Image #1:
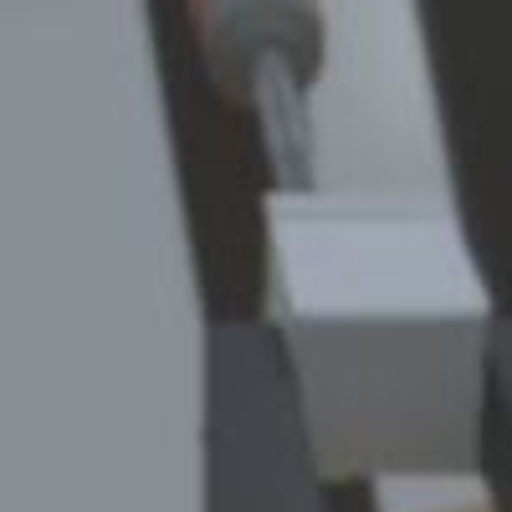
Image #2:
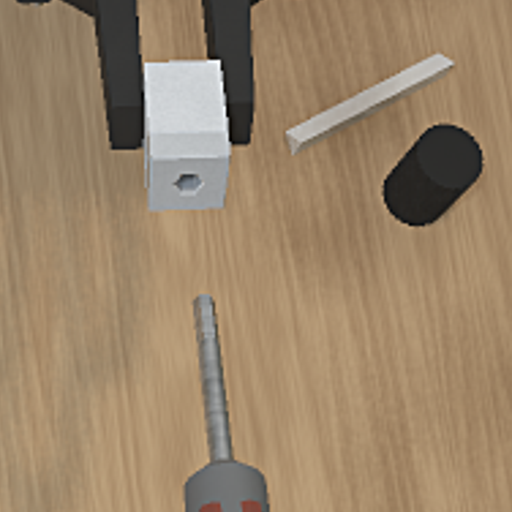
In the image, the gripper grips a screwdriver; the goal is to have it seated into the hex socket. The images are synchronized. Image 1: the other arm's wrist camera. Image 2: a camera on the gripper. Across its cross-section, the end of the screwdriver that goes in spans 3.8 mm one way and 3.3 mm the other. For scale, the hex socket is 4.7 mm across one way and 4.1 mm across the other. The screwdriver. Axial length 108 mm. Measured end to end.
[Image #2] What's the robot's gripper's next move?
Swing the screwdriver's tail end 3° further from the camera, pivoting on its tip. Twist it 5° anticlockwise, as seen from its tail end. Shift the screwdriver 0.7 mm to the left and 3.7 mm nearer to the camera. Then push it straight in.
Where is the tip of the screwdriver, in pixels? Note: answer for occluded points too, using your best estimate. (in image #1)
(305,206)
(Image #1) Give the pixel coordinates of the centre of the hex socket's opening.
(350,267)
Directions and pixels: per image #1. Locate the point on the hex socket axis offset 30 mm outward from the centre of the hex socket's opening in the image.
(311,143)
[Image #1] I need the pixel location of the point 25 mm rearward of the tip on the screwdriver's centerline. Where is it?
(278,102)
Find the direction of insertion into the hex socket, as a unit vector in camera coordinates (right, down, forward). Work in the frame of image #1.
[0.00, 0.29, -0.96]
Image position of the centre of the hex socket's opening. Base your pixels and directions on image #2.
(188,184)
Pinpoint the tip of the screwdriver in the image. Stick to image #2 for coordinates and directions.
(203,300)
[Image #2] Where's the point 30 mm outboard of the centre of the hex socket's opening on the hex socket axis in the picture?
(200,319)
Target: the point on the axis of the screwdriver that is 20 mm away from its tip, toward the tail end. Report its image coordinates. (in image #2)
(213,392)
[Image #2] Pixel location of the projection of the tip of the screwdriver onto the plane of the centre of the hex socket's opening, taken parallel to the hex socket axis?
(193,199)
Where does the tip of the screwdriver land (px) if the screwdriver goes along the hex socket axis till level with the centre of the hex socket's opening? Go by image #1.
(334,309)
